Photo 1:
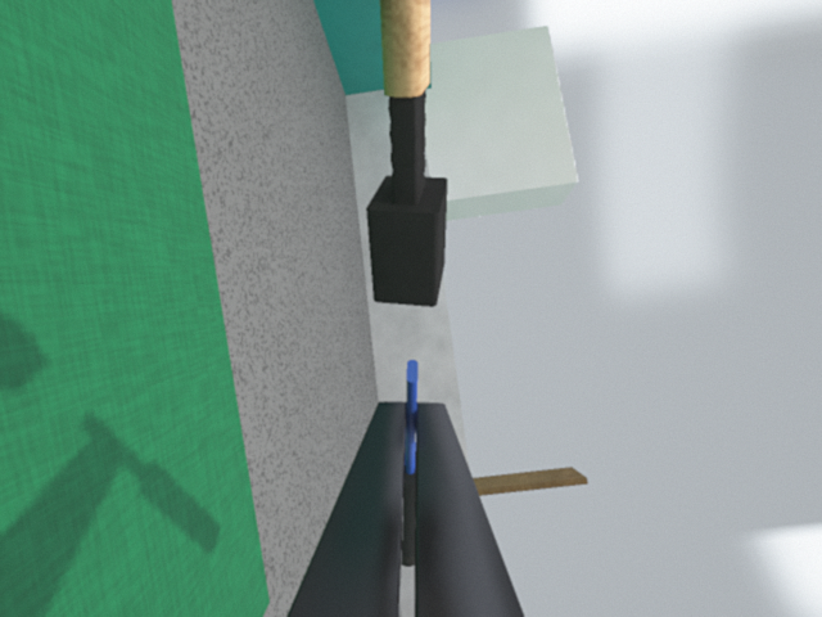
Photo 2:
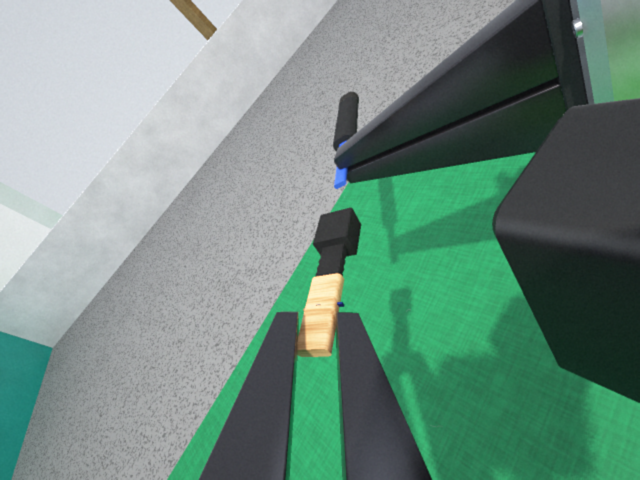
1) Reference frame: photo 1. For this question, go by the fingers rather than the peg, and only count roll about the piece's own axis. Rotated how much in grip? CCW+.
+27.8°

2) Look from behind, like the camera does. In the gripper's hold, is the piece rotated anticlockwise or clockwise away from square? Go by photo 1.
It's rotated anticlockwise by 27.8 degrees.

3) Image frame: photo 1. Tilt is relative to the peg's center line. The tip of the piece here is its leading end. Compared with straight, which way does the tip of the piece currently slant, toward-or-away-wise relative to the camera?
Toward the camera

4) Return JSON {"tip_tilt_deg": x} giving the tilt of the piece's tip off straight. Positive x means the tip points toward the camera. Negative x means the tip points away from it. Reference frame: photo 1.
{"tip_tilt_deg": 7.1}

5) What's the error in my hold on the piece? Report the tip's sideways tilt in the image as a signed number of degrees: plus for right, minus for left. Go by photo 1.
1.6°

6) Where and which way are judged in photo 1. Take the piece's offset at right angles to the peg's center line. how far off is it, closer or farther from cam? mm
closer, 1.8 mm

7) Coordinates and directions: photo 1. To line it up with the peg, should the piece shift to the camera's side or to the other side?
the other side

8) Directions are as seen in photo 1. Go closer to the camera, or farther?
Farther.

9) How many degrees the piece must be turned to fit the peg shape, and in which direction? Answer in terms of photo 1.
7.9° counterclockwise

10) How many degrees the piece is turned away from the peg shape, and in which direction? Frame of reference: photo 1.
7.9° clockwise

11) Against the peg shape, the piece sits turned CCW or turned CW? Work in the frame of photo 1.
CW
